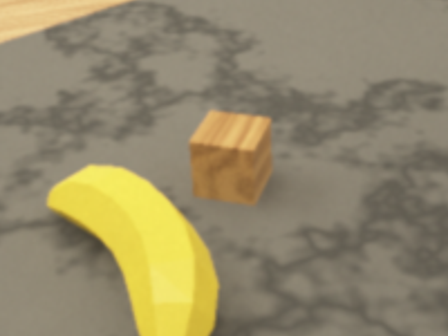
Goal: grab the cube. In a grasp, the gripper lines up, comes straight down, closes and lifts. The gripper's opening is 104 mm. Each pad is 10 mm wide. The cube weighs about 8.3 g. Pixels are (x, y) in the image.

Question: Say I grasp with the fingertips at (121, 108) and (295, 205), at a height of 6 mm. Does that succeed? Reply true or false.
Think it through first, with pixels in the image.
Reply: Way in: clear.
The fingers overlap it by 18 mm from their tips.
Width at the pads: 27 mm
Once gripped, the pads press on it about 10° from head-on.
Weight: about 8.3 g
Center of mass: (232, 157), 1 mm horizontally from the middle of where it's gripped
The pads can hold that.
Answer: true
